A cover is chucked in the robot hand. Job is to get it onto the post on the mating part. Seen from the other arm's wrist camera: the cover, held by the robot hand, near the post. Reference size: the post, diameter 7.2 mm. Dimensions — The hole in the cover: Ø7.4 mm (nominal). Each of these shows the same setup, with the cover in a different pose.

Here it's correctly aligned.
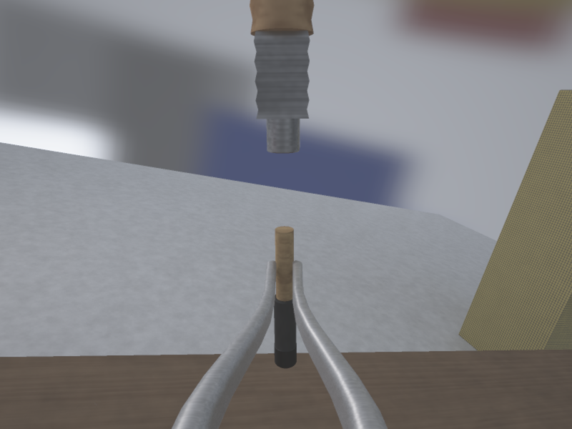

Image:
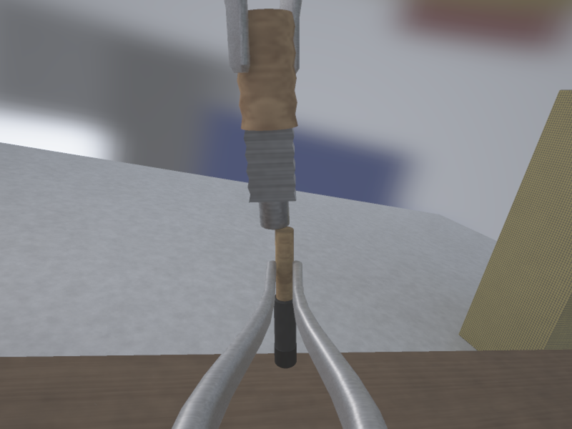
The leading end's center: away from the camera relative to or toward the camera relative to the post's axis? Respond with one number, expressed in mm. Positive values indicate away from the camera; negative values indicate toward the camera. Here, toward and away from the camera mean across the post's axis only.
4.7
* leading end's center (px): (274, 224)
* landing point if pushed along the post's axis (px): (275, 225)

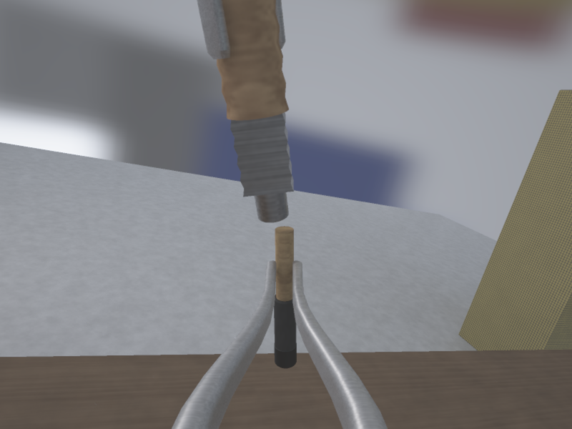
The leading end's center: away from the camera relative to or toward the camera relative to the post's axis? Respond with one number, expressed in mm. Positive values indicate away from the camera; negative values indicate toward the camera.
-2.1
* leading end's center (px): (273, 215)
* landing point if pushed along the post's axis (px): (273, 231)

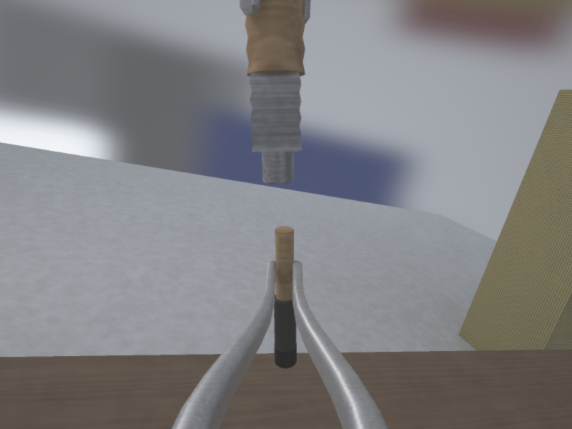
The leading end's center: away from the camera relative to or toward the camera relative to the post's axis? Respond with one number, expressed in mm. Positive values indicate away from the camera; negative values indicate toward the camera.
3.0
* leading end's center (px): (278, 181)
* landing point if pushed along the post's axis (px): (279, 226)

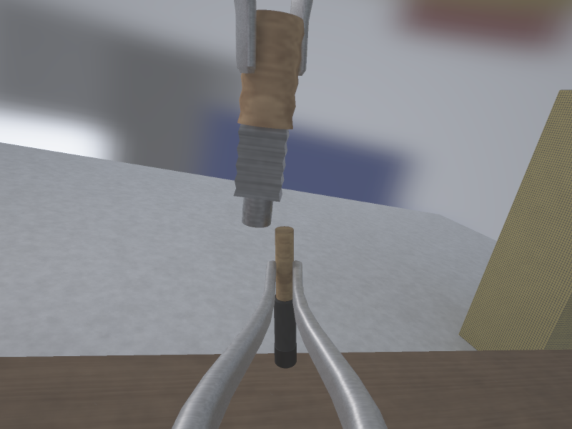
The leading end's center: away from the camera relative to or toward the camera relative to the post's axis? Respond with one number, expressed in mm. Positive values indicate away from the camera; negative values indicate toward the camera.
5.7
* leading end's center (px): (256, 223)
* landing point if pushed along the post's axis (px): (256, 224)

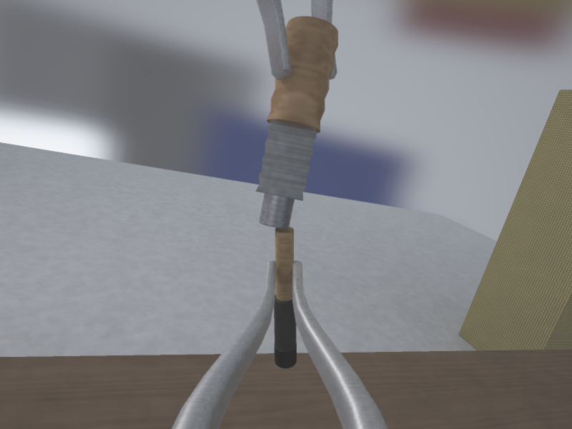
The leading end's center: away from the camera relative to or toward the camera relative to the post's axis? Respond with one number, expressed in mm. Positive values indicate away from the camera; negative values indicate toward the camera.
-0.6
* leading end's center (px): (273, 225)
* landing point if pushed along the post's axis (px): (273, 230)

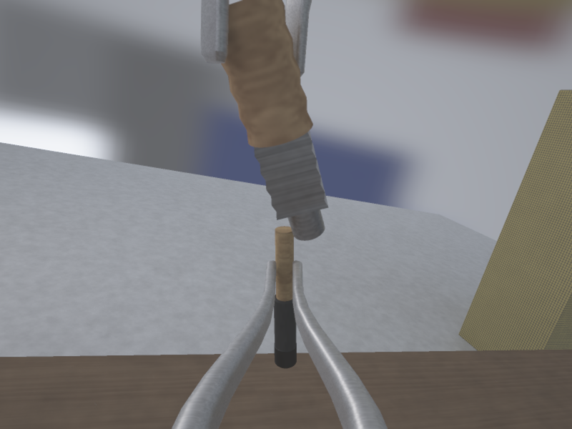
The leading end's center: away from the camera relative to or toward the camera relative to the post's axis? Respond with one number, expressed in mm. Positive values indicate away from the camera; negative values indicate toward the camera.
-8.5
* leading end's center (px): (309, 231)
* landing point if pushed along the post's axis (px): (309, 237)

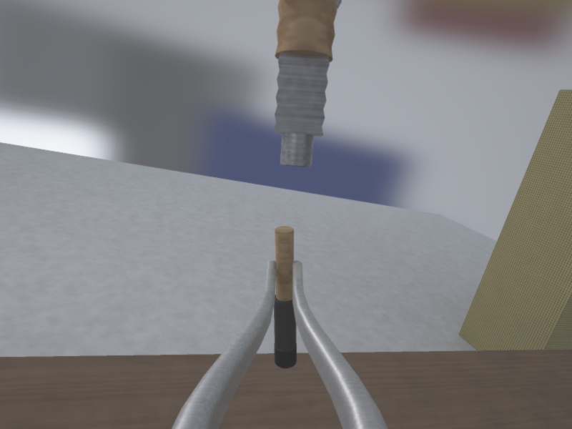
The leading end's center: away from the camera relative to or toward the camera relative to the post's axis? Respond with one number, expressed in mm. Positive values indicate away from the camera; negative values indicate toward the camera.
3.7
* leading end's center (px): (295, 165)
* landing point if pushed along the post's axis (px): (295, 225)
